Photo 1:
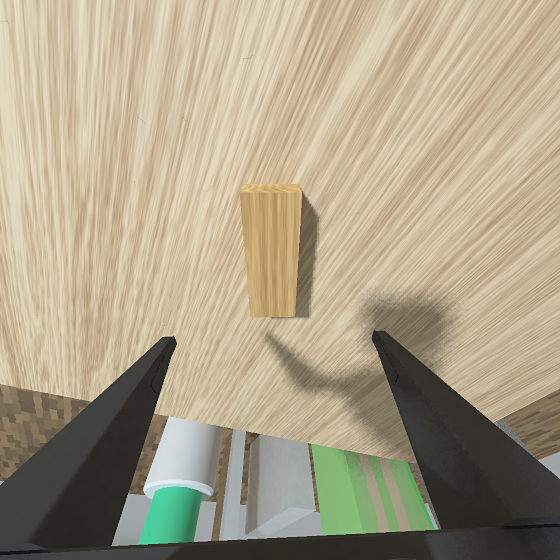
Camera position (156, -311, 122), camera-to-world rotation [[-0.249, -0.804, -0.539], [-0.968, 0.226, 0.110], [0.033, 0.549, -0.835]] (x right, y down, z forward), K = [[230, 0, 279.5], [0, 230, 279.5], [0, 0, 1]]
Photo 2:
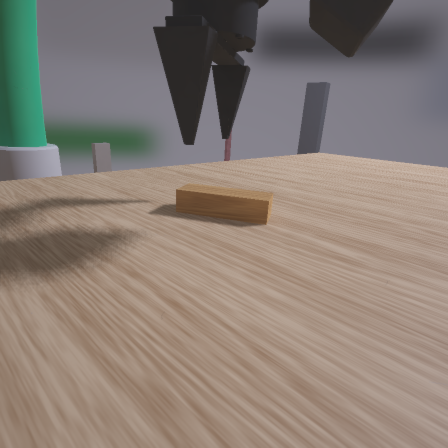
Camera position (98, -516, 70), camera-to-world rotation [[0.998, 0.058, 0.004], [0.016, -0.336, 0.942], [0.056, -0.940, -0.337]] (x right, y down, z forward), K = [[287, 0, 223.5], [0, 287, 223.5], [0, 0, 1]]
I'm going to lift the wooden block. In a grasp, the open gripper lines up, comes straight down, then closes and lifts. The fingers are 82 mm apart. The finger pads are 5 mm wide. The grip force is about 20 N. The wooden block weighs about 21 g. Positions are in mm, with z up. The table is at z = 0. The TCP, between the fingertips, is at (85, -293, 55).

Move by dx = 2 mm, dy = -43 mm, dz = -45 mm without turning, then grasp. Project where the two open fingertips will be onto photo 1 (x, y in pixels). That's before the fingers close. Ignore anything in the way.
(274, 258) and (420, 255)

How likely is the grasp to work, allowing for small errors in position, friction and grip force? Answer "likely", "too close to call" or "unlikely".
unlikely

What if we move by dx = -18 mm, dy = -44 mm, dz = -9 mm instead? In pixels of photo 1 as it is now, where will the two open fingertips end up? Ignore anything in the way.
(287, 331) and (459, 327)

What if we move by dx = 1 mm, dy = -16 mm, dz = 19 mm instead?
(198, 370) and (438, 363)

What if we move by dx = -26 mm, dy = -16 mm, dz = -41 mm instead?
(244, 311) and (375, 308)

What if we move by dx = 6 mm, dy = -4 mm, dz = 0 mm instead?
(178, 328) and (381, 323)

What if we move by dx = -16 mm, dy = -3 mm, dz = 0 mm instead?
(200, 362) and (380, 357)

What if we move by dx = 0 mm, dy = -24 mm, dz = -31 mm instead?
(240, 284) and (398, 281)
